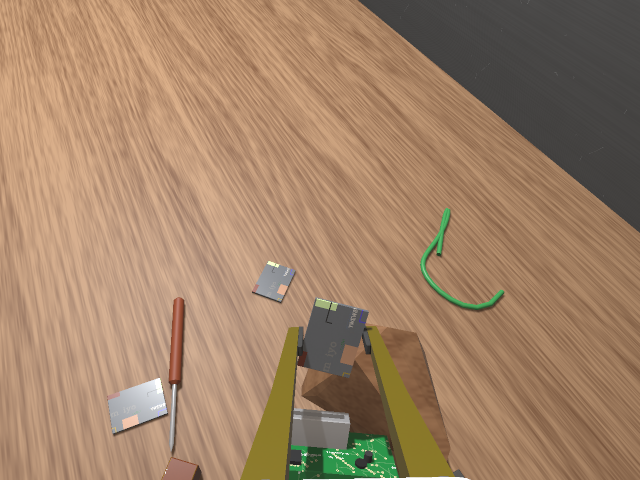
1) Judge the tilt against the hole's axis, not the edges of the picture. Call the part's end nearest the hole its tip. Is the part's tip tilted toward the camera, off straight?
Yes.

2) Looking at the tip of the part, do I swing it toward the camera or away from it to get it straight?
Away

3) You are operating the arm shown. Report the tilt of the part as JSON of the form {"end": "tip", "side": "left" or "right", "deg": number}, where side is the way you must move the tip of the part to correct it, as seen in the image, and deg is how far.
{"end": "tip", "side": "right", "deg": 8}
